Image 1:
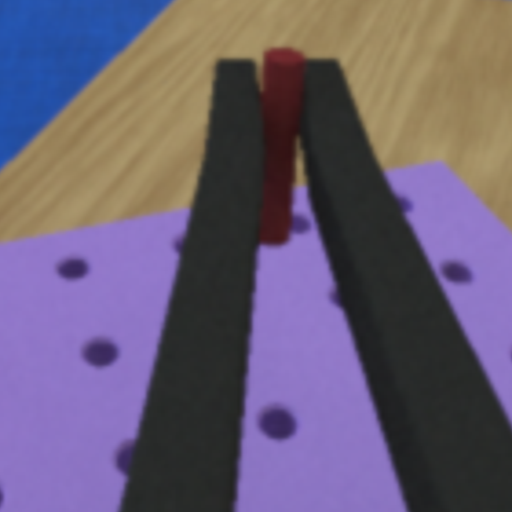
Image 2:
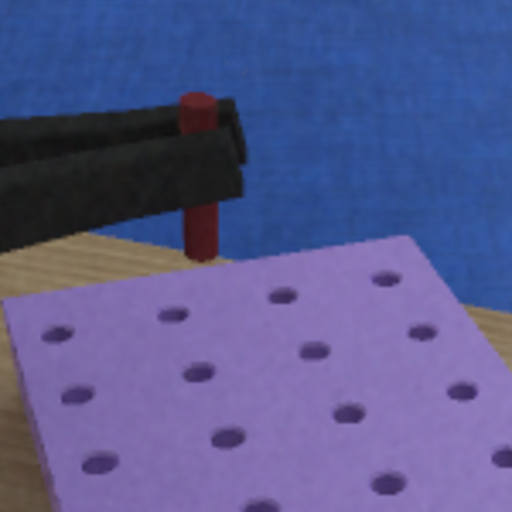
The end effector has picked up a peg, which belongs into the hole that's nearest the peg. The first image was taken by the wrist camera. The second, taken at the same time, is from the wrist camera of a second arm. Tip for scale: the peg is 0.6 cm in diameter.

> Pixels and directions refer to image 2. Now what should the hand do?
Tilt the peg's upper end 4° to the left and 3° away from the viewer, pivoting on its lower end. Move the peg 0.001 m to the right and 0.003 m toward the viewer. Then push it straight in.
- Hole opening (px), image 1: [278, 421]
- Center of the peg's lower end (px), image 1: [270, 235]
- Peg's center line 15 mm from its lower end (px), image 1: [277, 145]
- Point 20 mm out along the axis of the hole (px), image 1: [283, 325]
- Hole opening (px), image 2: [227, 436]
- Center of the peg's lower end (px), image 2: [201, 253]
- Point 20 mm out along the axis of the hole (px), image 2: [217, 348]
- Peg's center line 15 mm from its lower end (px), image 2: [199, 177]
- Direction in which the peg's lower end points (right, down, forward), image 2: [-0.13, 0.76, 0.64]
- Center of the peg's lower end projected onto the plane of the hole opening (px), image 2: [220, 429]
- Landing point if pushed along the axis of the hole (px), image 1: [263, 428]
